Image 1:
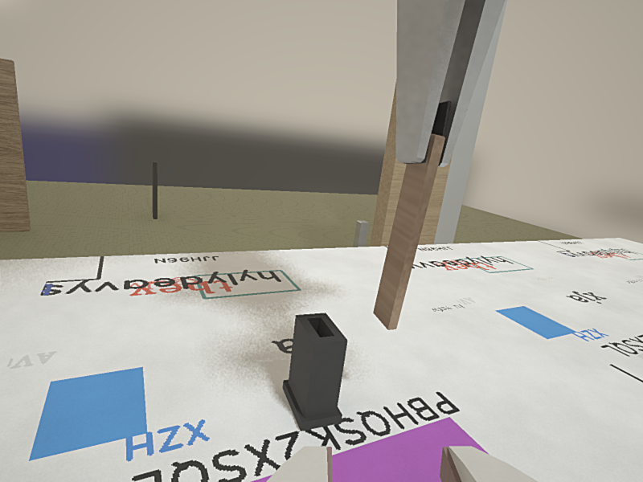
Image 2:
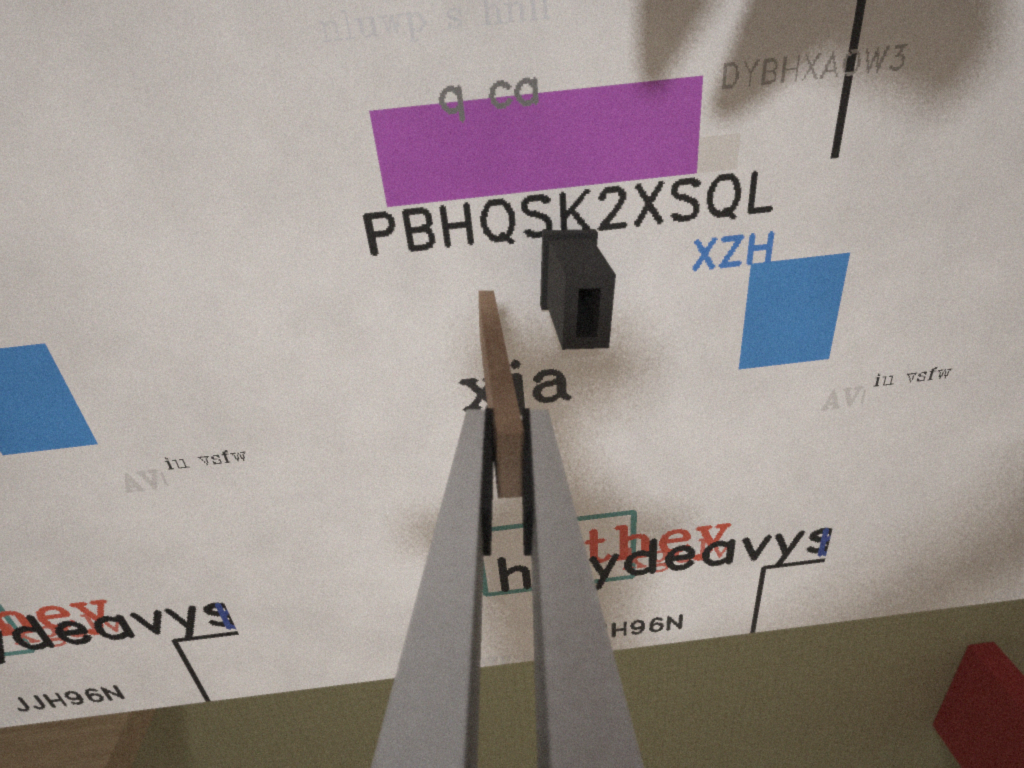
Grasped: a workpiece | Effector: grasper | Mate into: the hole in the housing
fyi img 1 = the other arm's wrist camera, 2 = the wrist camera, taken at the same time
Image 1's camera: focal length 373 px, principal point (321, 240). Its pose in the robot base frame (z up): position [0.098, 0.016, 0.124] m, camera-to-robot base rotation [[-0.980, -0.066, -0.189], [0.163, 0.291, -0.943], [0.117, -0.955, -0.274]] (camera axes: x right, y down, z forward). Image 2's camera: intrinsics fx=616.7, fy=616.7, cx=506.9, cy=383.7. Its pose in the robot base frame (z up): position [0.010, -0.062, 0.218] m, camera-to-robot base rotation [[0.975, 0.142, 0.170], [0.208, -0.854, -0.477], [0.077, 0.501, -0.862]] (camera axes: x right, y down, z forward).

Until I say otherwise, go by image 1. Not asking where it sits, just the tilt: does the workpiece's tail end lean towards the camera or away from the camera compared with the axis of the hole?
Towards
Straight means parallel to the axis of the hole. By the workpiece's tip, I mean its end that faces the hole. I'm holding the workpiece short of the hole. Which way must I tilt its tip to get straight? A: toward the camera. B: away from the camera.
A
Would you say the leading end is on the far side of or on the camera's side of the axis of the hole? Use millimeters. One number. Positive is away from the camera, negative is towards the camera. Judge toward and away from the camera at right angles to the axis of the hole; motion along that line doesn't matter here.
15
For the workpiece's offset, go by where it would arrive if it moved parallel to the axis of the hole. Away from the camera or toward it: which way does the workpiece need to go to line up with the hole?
toward
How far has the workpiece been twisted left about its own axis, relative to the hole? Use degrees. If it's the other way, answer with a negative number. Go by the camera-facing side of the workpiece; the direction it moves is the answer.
0
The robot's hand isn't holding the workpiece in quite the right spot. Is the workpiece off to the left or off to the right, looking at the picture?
It's off to the right.
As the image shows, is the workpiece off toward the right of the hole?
Yes
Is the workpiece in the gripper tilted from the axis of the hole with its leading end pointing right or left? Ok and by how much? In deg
2° left
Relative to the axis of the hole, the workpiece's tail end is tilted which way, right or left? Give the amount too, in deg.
2° right
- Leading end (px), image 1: (384, 321)
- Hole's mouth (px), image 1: (320, 326)
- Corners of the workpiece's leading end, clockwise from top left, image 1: (374, 314), (380, 313), (394, 329), (387, 330)
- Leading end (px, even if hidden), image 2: (486, 312)
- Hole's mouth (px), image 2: (588, 313)
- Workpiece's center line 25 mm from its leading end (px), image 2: (491, 342)
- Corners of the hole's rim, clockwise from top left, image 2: (578, 288), (601, 288), (597, 336), (575, 337)
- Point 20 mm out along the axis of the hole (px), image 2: (601, 341)
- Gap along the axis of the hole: 1 mm
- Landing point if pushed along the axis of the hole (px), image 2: (486, 311)
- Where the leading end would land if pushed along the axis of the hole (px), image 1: (383, 323)
